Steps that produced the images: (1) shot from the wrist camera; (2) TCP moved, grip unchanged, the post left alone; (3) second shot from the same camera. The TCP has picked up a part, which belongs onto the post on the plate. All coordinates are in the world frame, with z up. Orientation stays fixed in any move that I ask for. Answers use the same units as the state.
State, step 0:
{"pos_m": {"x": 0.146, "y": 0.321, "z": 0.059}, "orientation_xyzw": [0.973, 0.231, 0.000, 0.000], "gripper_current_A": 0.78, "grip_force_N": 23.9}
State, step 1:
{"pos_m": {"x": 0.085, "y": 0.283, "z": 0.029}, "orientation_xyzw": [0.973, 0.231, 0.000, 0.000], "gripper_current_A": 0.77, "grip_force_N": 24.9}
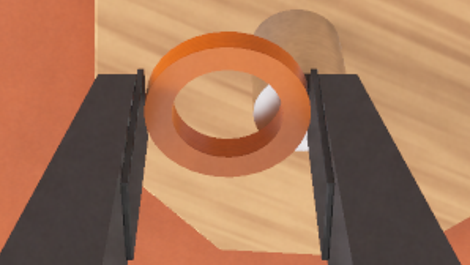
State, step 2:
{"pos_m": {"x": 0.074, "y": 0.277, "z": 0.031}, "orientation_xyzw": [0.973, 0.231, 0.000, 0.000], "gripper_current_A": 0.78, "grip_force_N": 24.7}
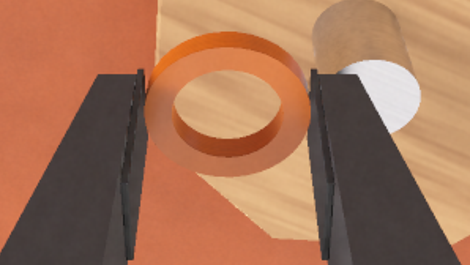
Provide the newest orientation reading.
[0.973, 0.231, 0.000, 0.000]
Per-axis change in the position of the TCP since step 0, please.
{"x": -0.072, "y": -0.044, "z": -0.028}
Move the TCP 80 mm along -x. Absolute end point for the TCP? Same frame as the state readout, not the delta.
{"x": -0.006, "y": 0.277, "z": 0.031}
